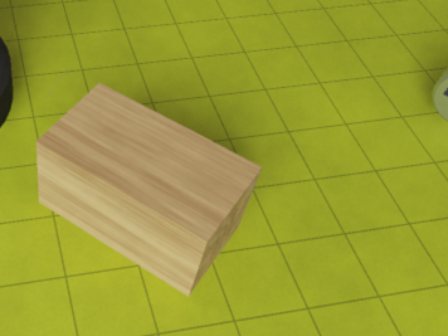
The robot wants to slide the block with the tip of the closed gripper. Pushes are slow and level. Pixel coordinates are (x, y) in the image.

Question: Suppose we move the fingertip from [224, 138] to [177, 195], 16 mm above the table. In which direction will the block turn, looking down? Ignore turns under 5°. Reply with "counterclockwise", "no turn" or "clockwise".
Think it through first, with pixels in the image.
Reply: In the image, it goes mostly down.
The center of mass is at [142, 185]. Projected to the push's height, it's at [141, 190].
The push's line passes right of the center of mass.
Pushing down, right of the center of mass, turns it clockwise.
Answer: clockwise
